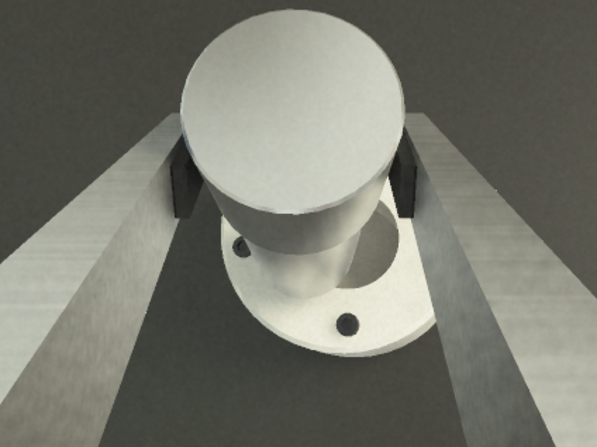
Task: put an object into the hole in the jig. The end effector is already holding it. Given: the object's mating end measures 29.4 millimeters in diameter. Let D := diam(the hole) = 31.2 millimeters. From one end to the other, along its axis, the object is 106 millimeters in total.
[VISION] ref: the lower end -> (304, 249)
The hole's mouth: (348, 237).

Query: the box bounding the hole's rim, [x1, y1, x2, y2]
[298, 189, 398, 289]

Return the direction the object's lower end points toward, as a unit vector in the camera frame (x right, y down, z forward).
[0.00, 0.35, 0.94]

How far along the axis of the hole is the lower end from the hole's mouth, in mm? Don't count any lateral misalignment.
Hard to tell when looking along the axis: about 0 to 16 mm. A look from the side would settle it.

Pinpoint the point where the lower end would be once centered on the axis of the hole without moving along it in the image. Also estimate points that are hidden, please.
(345, 234)

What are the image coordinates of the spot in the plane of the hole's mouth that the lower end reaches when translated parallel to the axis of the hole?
(307, 252)

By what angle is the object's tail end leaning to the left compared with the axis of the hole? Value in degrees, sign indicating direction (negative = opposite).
-11

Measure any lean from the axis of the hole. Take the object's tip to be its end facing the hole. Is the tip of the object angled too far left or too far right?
Too far left

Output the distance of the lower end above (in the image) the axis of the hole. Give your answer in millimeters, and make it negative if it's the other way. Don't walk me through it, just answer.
-4.2

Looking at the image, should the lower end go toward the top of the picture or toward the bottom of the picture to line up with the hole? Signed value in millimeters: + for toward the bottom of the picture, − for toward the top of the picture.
-4.2

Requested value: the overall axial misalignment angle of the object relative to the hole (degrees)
11°
